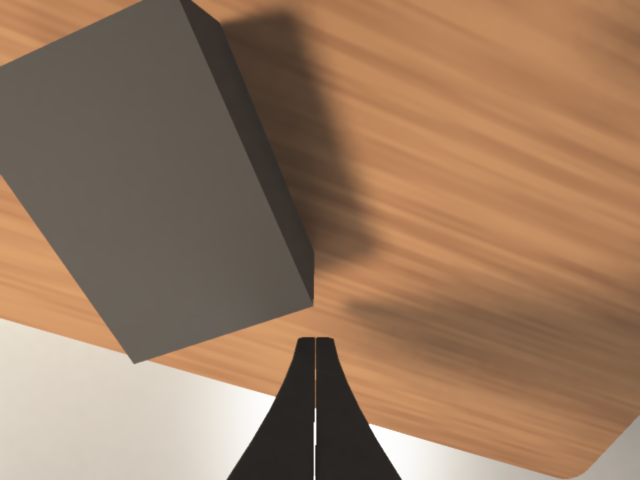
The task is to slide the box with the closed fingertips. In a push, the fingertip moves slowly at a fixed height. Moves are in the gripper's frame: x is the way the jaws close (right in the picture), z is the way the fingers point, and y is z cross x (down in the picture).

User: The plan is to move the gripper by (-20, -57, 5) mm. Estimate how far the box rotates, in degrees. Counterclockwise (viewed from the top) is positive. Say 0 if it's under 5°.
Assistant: 24

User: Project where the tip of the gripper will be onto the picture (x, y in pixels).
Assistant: (251, 185)

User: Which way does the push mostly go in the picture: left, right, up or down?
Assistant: up

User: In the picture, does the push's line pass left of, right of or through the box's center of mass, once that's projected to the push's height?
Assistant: Right of it
